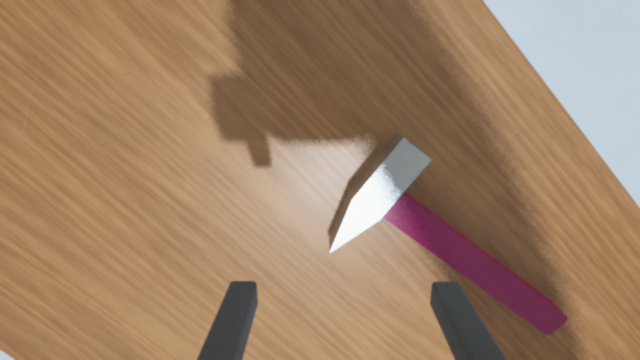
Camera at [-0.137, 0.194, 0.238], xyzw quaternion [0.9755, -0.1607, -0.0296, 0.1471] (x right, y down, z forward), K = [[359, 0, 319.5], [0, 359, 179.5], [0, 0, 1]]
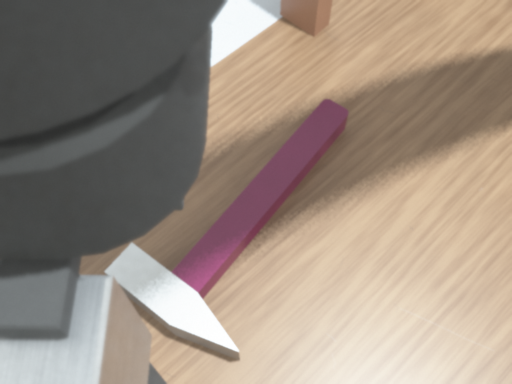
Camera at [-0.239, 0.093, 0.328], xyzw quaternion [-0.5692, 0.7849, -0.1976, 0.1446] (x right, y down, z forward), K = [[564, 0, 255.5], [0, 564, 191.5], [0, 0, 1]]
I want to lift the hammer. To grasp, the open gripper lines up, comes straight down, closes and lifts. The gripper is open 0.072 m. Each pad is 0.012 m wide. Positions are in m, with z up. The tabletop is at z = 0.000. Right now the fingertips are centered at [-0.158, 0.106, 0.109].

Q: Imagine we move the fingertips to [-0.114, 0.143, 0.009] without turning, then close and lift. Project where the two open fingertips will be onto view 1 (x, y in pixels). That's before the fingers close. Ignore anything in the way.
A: [327, 134] and [439, 134]

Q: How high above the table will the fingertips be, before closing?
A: 0.009 m

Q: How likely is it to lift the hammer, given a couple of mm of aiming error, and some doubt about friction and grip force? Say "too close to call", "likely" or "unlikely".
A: unlikely

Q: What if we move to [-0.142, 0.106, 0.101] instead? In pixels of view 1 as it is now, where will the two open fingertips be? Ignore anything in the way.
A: [293, 273] and [459, 273]

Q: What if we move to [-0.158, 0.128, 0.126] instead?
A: [226, 272] and [429, 272]

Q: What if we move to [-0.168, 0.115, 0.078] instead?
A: [243, 247] and [388, 247]
